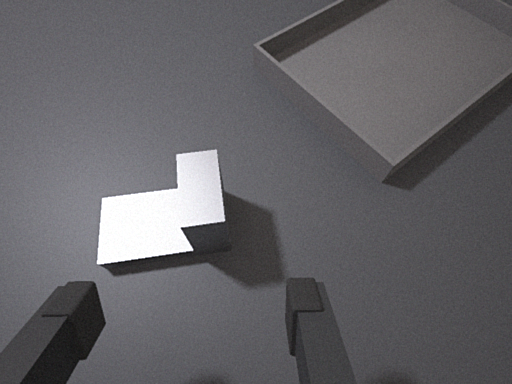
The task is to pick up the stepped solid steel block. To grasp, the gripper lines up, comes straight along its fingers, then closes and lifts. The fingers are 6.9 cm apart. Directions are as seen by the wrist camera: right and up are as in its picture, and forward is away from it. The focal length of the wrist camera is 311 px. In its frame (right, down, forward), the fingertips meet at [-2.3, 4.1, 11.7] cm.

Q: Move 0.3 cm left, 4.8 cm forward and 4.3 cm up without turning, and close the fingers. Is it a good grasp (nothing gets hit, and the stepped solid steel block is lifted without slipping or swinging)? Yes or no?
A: Yes

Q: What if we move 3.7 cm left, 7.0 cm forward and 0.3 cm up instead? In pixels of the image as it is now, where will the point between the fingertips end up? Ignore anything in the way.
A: [154, 256]

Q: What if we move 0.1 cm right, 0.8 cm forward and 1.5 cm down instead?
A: [200, 332]

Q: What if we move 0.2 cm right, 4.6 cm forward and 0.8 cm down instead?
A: [215, 285]

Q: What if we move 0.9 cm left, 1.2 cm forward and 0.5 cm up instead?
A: [178, 278]

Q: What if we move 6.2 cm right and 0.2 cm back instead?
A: [359, 303]

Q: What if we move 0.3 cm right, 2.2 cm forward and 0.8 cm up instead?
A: [210, 266]

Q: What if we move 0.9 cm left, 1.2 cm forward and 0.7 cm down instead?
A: [177, 307]
